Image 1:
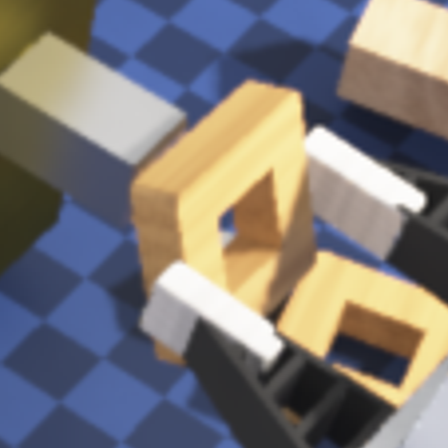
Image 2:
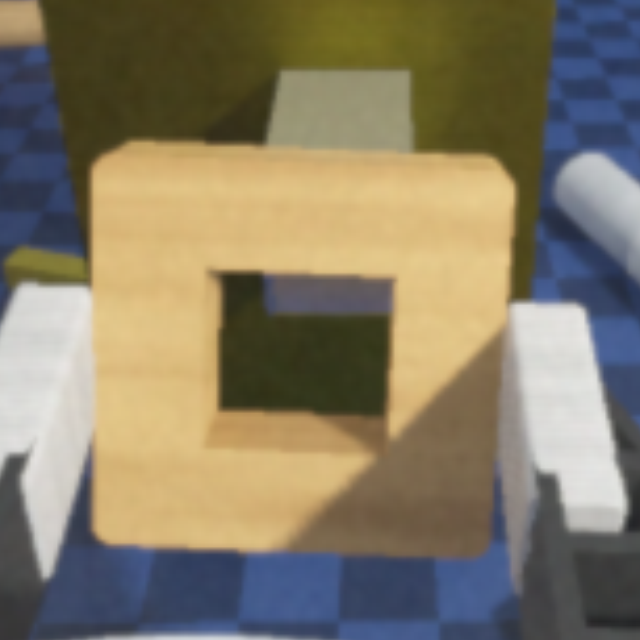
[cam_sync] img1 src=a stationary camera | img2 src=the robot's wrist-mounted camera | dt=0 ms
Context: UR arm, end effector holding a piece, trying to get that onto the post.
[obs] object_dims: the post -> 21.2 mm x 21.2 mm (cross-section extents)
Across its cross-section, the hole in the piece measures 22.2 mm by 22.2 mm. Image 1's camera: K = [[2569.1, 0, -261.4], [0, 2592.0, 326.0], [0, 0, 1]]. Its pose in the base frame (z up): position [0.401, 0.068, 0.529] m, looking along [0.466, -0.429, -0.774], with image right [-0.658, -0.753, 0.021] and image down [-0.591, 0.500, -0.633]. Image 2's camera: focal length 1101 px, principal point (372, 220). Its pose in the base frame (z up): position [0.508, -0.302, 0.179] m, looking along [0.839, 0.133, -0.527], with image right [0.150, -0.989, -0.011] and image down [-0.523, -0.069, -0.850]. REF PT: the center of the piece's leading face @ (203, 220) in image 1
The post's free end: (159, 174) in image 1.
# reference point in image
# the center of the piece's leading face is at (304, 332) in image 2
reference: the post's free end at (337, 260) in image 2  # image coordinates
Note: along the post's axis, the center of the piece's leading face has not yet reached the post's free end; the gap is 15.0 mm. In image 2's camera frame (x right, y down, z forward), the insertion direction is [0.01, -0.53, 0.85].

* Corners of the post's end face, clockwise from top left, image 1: (142, 169), (187, 126), (175, 180), (130, 223)
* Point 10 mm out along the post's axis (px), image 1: (194, 196)
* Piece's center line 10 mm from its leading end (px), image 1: (240, 230)
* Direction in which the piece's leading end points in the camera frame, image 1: [-0.72, -0.25, 0.65]
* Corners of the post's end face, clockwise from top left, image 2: (268, 205), (402, 204), (401, 311), (276, 312)
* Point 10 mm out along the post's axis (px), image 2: (334, 302)
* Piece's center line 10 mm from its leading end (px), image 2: (299, 356)
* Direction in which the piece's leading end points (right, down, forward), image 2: [0.01, -0.19, 0.98]
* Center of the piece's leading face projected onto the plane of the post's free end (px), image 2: (311, 267)
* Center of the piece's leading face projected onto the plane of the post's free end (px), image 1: (149, 187)
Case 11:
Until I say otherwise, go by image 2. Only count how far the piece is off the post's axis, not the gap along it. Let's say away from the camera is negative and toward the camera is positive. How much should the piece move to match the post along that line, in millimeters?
+1.6 mm
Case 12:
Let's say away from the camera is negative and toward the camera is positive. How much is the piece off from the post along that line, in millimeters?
-1.6 mm
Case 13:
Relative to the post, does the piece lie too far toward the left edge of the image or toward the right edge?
It lies too far toward the left edge.
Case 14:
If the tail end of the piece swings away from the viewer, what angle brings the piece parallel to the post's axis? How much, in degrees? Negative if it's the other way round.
21
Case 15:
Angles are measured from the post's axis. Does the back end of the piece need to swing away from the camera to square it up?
Yes
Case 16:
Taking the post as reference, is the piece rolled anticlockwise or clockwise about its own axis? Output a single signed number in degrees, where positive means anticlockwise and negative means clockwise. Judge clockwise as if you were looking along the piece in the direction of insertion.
-3
